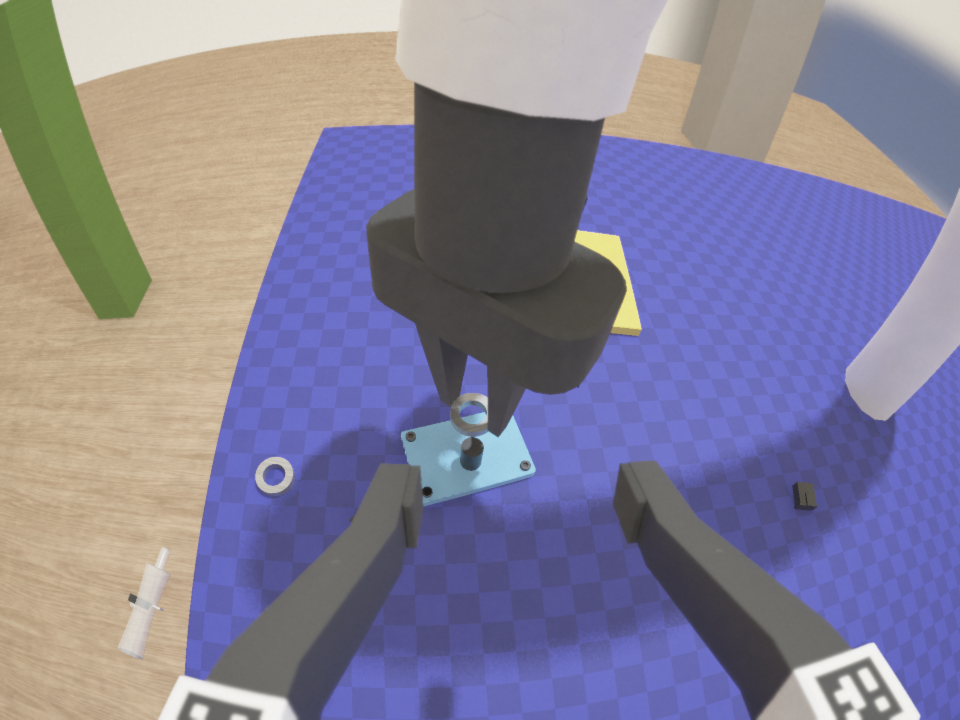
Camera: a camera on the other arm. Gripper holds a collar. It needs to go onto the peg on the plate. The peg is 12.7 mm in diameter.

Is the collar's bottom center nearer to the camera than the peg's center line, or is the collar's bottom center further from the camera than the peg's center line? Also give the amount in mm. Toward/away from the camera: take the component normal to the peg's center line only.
further, 8.7 mm

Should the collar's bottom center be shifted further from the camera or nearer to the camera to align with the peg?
nearer

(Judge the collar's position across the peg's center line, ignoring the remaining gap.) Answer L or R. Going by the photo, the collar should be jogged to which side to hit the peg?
R

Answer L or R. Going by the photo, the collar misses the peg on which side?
L

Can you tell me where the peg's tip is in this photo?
(472, 446)

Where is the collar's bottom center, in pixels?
(472, 417)

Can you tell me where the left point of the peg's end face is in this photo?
(461, 445)

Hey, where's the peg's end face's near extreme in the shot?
(471, 456)

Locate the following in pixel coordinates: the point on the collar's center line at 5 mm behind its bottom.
(473, 412)

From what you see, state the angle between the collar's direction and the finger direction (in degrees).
2°

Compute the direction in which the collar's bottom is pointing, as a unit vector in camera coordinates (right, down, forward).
[-0.06, 0.59, 0.81]

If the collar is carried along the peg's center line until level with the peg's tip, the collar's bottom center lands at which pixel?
(470, 433)

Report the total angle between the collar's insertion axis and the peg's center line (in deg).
2°
